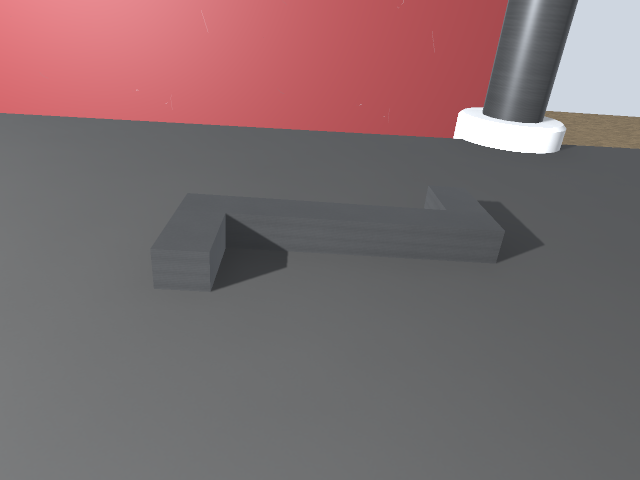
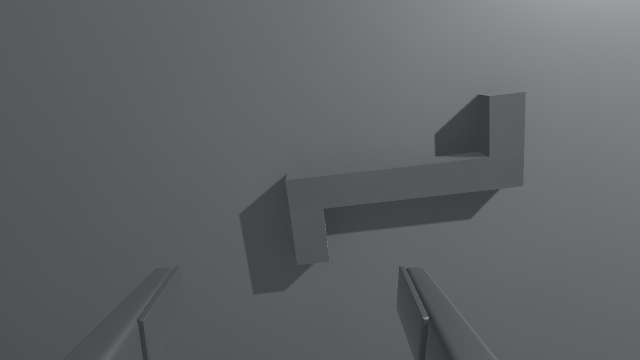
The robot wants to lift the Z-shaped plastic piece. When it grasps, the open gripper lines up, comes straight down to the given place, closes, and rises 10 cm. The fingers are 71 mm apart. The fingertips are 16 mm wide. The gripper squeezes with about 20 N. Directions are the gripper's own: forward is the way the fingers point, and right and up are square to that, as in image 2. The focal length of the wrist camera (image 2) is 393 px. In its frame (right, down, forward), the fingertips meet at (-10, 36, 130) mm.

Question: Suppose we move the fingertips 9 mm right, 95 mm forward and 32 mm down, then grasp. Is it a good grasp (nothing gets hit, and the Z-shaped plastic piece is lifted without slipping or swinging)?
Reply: Yes
